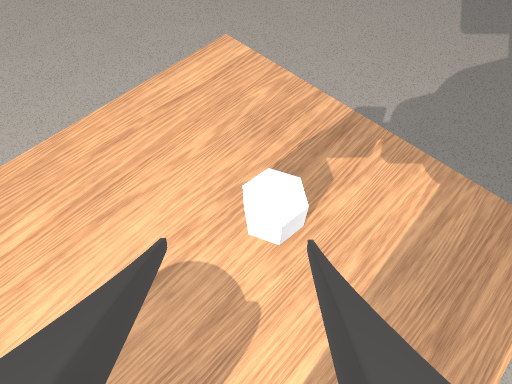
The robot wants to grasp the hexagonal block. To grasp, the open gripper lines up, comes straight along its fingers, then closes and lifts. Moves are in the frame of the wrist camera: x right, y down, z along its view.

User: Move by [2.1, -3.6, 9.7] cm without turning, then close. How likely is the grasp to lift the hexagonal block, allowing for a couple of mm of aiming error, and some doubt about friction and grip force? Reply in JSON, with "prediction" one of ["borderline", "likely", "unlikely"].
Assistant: {"prediction": "borderline"}

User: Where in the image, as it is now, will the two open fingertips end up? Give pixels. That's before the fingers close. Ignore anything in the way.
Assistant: [226, 178] and [314, 179]

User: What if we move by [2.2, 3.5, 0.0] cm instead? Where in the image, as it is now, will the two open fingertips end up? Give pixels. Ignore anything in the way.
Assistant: [211, 315] and [352, 316]

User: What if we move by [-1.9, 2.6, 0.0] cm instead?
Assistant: [127, 297] and [267, 298]
